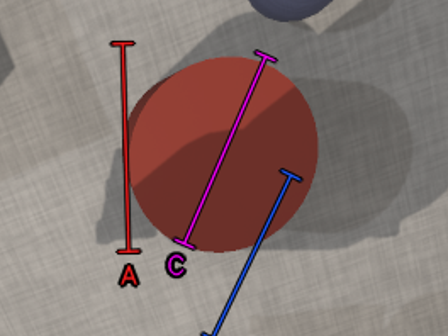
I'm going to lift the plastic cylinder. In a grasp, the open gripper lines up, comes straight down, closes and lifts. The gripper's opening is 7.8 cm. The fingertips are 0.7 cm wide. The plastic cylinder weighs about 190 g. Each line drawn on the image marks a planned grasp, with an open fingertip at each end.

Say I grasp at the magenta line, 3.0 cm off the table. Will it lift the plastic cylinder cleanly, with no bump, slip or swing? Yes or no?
Yes
